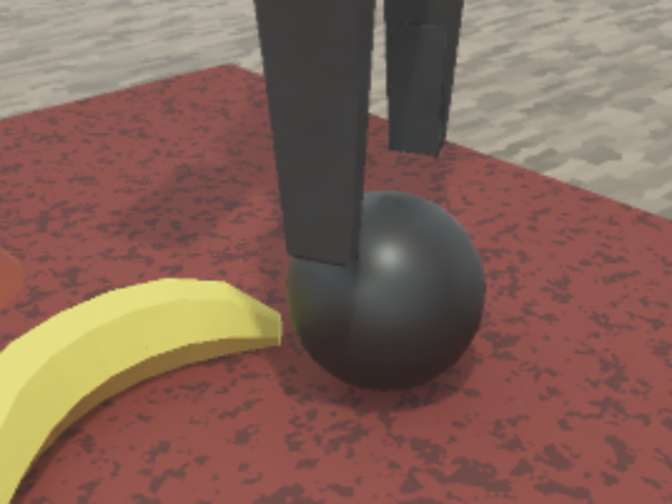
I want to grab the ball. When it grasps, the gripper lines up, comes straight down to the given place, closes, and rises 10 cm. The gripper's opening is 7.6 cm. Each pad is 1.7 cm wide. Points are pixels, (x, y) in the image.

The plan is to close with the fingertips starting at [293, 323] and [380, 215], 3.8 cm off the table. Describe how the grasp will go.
It's held firmly, and lifts cleanly.
